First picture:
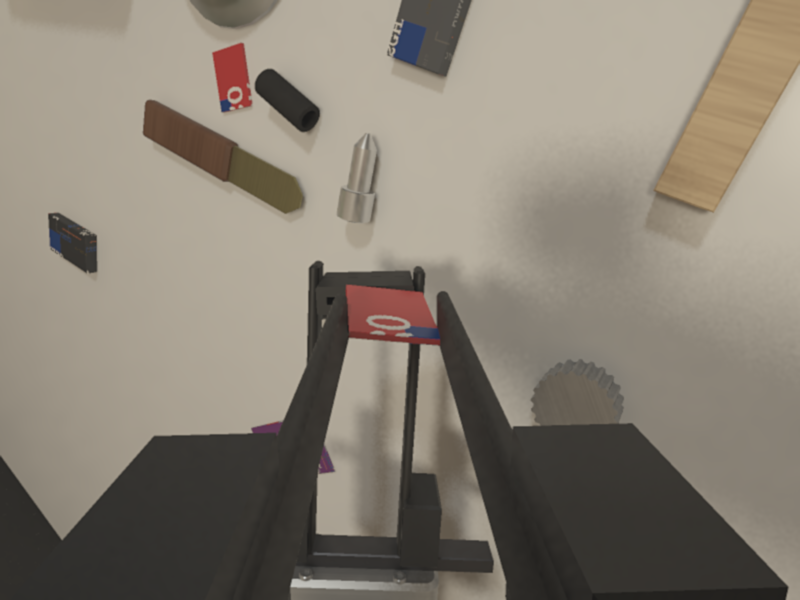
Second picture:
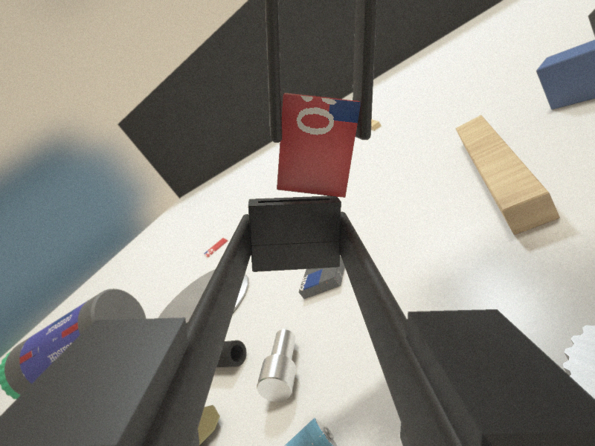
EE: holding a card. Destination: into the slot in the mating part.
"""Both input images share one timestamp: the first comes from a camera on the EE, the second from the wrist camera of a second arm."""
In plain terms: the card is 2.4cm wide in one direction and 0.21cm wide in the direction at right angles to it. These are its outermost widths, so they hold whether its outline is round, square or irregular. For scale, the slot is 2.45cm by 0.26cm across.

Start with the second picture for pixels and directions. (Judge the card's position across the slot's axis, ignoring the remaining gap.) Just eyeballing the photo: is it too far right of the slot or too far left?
It's too far right.

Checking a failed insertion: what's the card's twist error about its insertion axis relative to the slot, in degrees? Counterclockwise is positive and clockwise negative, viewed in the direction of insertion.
-9°

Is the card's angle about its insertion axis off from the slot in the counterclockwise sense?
No.

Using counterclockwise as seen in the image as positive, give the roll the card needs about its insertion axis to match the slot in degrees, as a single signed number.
9

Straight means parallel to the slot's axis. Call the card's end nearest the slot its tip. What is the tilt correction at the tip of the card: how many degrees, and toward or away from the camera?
8° toward the camera

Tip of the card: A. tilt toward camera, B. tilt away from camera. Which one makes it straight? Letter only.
A

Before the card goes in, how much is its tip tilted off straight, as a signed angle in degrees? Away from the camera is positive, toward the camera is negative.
+8°

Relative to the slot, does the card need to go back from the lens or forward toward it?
Forward toward the lens, 3.7 mm.

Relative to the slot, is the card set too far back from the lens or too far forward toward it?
Too far back from the lens, 3.7 mm.

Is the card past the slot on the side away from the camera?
Yes

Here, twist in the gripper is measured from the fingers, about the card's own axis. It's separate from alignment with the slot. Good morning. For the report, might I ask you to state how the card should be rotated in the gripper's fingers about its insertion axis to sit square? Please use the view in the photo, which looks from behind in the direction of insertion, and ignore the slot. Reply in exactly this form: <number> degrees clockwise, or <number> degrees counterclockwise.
10 degrees counterclockwise

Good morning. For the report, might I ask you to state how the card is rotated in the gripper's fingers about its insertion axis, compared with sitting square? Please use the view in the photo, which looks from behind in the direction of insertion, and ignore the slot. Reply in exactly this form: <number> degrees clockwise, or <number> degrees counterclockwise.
10 degrees clockwise

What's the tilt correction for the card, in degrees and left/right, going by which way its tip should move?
6° right

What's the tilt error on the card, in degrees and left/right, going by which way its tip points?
6° left
